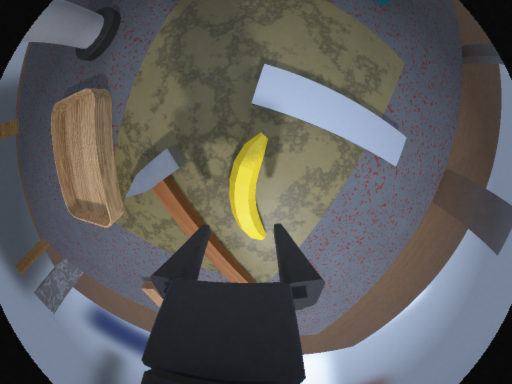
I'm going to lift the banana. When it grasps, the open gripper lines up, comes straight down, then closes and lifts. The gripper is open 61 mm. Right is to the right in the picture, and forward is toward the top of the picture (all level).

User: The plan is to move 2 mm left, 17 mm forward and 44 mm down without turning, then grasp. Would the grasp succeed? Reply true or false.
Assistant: true

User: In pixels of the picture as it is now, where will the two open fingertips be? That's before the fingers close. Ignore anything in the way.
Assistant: (215, 195) and (269, 194)

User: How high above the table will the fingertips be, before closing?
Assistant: 10 mm

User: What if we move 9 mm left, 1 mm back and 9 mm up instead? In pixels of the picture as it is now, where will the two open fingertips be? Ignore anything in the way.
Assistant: (199, 235) and (264, 235)

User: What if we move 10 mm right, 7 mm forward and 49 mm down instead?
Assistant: (227, 201) and (278, 200)

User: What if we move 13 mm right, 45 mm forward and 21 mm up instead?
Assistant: (214, 196) and (297, 194)

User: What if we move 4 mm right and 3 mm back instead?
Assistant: (214, 231) and (277, 230)

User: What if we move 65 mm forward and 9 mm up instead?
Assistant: (198, 166) and (278, 164)

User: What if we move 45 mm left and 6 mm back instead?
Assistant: (170, 231) and (226, 233)
